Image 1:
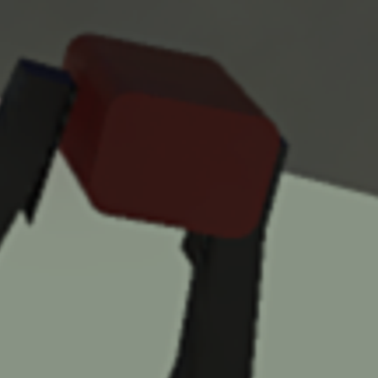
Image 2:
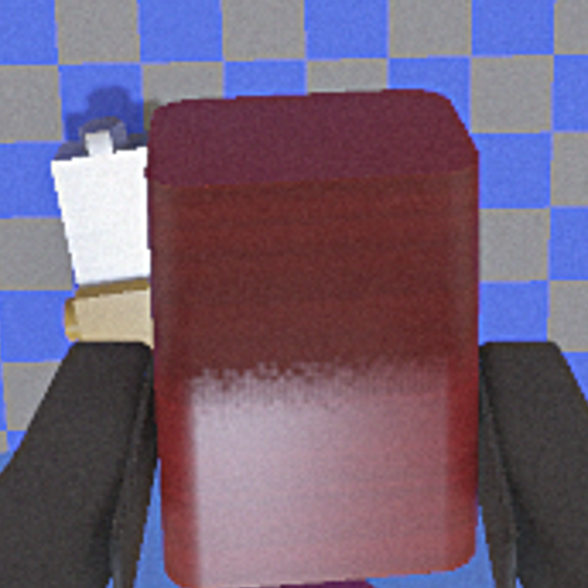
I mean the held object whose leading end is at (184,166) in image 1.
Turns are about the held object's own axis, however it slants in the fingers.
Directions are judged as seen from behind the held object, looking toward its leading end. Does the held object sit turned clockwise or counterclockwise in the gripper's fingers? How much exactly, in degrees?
4.8 deg clockwise

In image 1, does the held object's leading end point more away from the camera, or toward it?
toward

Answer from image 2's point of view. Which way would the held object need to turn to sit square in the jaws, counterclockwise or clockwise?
clockwise

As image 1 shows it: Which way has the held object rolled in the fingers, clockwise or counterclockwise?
counterclockwise
